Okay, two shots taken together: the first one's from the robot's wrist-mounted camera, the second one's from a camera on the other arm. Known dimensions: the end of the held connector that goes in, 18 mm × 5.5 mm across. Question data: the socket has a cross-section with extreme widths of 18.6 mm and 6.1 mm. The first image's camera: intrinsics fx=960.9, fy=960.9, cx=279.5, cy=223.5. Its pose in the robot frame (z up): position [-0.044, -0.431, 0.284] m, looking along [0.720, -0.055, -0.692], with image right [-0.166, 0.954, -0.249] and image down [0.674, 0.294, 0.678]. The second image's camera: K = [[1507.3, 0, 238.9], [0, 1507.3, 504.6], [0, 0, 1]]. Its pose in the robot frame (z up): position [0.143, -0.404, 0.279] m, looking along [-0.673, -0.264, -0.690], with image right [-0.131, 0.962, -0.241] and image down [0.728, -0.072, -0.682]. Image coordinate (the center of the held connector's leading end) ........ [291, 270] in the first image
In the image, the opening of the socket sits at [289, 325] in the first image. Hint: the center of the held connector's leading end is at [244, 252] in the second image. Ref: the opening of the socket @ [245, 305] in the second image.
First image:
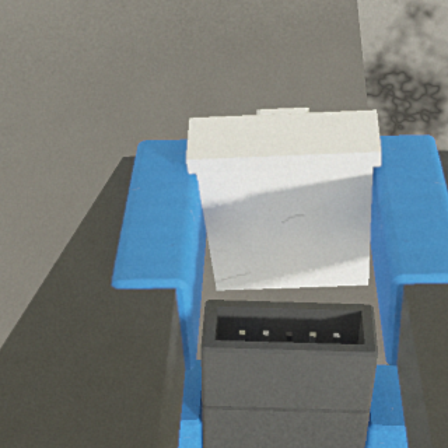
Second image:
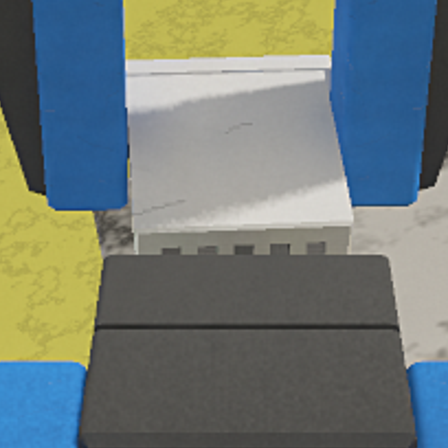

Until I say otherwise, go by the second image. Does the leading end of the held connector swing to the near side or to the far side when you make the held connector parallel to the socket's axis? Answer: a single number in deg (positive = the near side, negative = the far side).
12.0

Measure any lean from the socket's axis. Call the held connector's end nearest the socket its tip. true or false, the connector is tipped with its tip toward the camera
false

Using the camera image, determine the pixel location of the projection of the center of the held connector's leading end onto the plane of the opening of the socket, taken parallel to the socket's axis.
[244, 308]

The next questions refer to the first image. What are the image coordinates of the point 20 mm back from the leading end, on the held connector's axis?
[284, 155]

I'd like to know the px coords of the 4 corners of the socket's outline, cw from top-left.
[217, 306], [361, 310], [364, 344], [214, 340]

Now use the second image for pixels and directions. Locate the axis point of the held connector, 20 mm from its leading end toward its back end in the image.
[225, 106]

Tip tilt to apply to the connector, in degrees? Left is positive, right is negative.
+4.7°

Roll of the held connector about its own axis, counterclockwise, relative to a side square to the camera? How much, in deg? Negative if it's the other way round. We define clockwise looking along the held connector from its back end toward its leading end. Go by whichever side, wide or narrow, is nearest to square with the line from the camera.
7.0

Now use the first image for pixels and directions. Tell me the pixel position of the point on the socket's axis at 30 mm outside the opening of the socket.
[301, 123]

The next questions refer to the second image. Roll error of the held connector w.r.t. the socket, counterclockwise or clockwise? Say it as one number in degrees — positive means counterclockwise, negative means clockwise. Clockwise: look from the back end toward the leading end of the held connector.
0.8

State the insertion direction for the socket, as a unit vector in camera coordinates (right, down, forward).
[0.00, 0.63, -0.78]

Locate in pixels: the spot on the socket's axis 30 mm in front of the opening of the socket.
[244, 137]

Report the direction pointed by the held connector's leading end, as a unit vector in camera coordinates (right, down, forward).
[0.08, 0.77, -0.63]

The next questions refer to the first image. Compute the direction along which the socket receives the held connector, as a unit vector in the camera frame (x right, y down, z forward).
[-0.04, 0.78, 0.62]

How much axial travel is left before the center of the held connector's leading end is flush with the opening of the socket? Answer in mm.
8.9 mm

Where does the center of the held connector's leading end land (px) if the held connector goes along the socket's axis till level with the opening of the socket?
[288, 323]

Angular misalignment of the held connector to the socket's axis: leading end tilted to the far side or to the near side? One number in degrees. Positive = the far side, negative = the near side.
12.2

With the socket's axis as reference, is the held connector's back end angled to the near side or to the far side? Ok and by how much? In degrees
Near side, 12.2°
